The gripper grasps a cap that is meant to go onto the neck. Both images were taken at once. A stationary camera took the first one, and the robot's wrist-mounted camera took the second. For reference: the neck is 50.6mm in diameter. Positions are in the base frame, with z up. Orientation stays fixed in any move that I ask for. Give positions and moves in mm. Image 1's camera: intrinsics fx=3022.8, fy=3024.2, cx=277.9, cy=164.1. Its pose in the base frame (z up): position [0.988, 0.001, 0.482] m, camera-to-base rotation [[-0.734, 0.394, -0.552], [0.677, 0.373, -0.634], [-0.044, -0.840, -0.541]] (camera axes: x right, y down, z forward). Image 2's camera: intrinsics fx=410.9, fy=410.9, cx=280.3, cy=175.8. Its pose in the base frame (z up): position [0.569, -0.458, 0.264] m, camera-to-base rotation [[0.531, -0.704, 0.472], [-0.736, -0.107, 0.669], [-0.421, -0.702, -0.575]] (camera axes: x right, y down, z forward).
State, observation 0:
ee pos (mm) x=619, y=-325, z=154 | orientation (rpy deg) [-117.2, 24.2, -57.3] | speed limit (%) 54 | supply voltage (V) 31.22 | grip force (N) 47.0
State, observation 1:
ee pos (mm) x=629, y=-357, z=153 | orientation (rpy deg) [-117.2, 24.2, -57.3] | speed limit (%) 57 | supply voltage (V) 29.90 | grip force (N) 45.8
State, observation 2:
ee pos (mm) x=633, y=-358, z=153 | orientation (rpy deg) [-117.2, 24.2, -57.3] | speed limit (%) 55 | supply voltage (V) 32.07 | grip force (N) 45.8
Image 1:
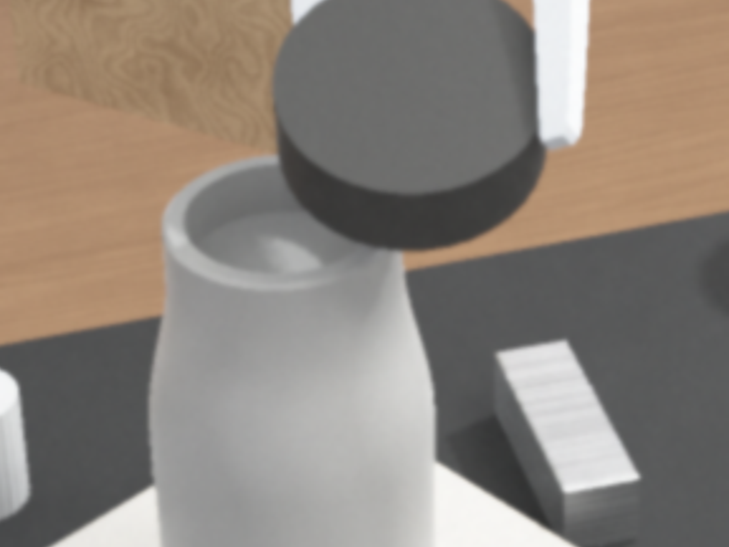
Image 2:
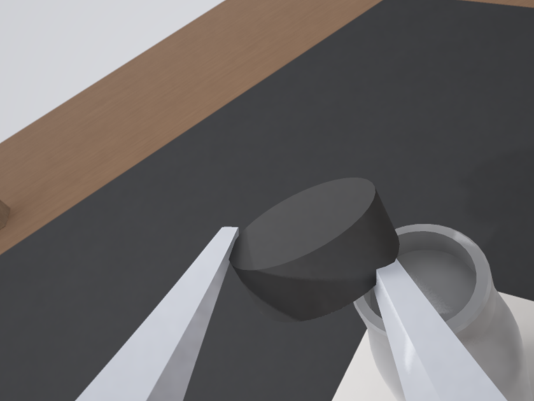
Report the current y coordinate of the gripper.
-358 mm
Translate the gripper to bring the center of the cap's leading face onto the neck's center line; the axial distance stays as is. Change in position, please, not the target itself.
x=17, y=-22, z=0
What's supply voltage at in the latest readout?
32.07 V
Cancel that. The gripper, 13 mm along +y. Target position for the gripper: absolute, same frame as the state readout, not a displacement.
x=633, y=-345, z=153
